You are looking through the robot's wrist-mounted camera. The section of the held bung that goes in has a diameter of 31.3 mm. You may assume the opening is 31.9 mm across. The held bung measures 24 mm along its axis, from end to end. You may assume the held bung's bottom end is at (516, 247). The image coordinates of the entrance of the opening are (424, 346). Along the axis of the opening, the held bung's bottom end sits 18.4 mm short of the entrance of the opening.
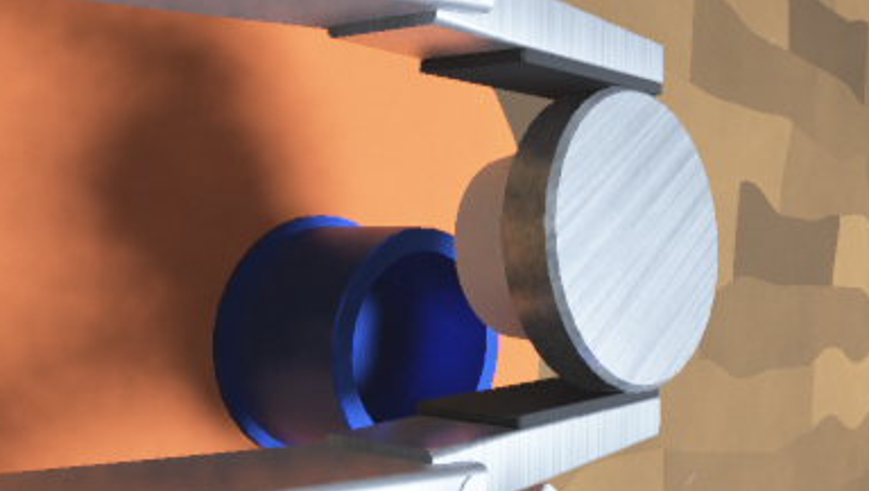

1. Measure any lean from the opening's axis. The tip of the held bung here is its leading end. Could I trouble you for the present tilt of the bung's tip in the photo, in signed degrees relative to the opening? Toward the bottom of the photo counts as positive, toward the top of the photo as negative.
+4°

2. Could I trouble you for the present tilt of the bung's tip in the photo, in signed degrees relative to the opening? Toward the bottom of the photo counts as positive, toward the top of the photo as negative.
+4°
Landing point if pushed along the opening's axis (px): (429, 245)
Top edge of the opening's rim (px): (430, 250)
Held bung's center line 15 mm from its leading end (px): (594, 241)

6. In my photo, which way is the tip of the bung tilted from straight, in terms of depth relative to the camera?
Away from the camera

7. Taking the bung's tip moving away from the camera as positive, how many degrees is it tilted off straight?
2°
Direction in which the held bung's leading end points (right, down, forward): [-0.81, 0.06, 0.58]
